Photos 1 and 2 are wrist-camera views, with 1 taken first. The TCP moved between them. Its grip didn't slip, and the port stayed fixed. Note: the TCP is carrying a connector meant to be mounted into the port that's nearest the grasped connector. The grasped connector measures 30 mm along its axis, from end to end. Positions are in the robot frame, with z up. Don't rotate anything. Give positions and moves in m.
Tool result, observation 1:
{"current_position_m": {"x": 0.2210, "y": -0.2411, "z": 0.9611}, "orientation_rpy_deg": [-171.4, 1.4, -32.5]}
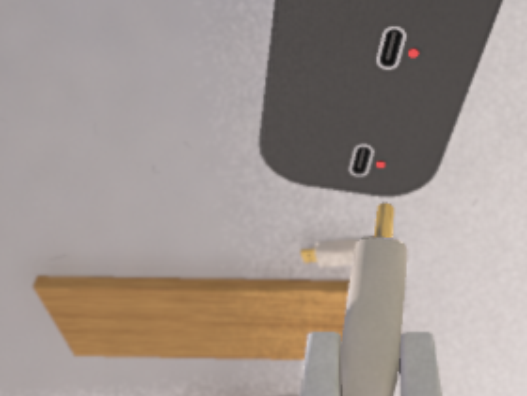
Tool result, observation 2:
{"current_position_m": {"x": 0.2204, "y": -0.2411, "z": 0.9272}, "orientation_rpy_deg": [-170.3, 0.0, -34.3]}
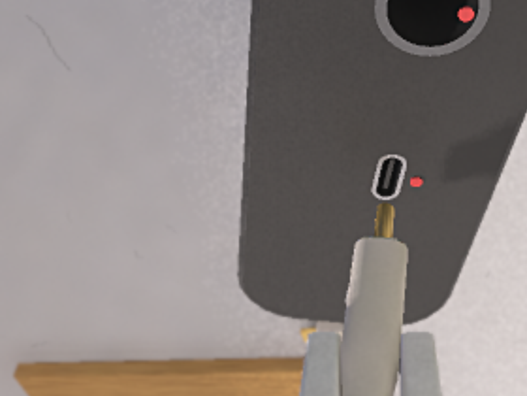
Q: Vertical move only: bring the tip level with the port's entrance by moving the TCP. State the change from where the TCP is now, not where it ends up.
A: {"x": 0.0000, "y": 0.0000, "z": -0.0081}
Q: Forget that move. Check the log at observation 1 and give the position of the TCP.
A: {"x": 0.2210, "y": -0.2411, "z": 0.9611}
